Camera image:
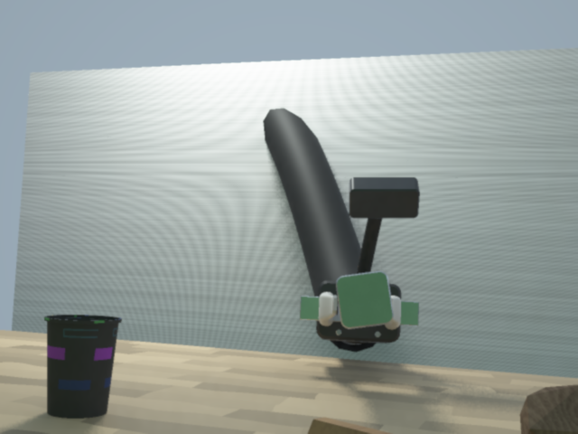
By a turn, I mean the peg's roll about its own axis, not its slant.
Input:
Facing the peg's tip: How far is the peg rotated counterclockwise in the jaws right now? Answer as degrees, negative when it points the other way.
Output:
10.3

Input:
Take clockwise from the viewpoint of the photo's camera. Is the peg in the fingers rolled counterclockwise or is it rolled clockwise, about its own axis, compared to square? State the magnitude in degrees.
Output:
Counterclockwise, 10.3°

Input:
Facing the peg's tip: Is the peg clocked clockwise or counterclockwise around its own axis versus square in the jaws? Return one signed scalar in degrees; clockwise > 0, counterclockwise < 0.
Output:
-10.3
